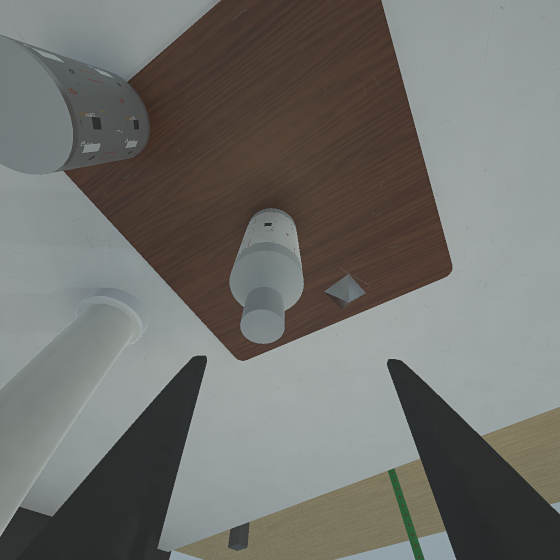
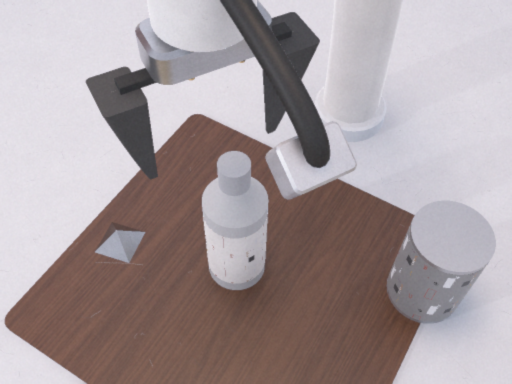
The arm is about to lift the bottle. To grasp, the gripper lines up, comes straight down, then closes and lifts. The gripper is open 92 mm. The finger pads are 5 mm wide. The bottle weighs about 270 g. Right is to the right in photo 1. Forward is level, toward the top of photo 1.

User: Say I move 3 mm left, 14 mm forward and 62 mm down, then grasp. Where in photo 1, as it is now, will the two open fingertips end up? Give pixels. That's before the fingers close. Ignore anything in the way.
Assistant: (222, 275) and (355, 278)

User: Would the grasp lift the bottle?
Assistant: No.

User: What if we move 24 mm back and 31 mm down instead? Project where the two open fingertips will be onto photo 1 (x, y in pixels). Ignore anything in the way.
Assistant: (223, 347) and (363, 350)

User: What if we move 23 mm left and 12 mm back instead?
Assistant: (166, 373) and (338, 377)

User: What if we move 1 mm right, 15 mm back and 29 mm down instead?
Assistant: (222, 340) and (367, 342)
